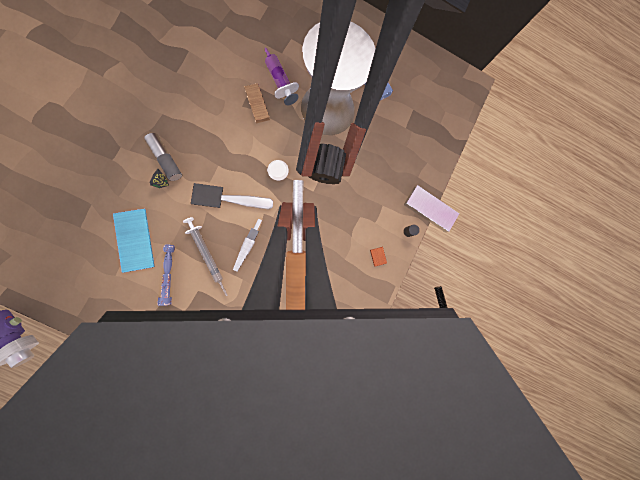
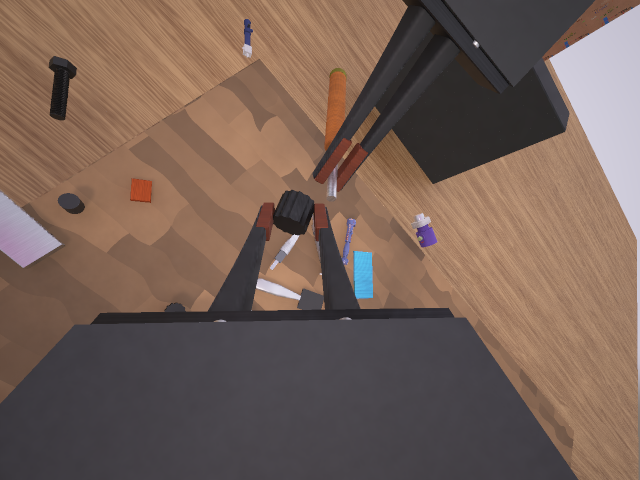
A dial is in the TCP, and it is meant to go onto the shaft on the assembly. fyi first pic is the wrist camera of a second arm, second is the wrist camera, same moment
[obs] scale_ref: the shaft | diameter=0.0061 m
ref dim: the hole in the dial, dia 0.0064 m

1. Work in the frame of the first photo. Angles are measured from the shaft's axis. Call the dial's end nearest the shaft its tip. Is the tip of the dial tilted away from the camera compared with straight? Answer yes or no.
no

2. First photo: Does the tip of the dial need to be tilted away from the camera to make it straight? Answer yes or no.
yes

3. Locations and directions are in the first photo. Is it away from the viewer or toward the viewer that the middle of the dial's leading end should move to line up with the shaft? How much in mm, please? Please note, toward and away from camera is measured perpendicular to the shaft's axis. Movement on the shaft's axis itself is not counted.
Toward, 11.8 mm

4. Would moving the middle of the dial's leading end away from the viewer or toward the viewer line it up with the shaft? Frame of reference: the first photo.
Toward

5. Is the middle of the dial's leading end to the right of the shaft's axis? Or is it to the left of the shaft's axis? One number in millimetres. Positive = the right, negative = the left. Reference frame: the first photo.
+15.6

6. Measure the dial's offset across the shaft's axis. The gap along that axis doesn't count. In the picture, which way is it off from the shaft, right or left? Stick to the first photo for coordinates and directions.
right
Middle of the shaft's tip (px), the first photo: (298, 180)
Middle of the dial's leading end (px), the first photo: (323, 179)
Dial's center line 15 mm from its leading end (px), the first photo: (328, 155)
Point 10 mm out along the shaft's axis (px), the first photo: (298, 163)
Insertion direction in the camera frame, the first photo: [-0.02, 0.99, 0.13]
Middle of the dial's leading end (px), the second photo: (299, 201)
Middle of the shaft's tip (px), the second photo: (331, 198)
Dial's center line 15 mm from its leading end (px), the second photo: (290, 221)
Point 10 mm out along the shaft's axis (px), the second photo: (330, 212)
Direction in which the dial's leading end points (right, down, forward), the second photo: [0.29, -0.86, 0.41]
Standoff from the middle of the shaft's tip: 2.7 mm
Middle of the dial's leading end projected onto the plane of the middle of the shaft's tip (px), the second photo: (299, 197)
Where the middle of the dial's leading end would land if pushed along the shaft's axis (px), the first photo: (323, 183)

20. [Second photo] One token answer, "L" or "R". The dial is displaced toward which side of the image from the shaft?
L

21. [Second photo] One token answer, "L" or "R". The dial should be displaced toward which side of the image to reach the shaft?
R

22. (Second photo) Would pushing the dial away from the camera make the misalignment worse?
Yes
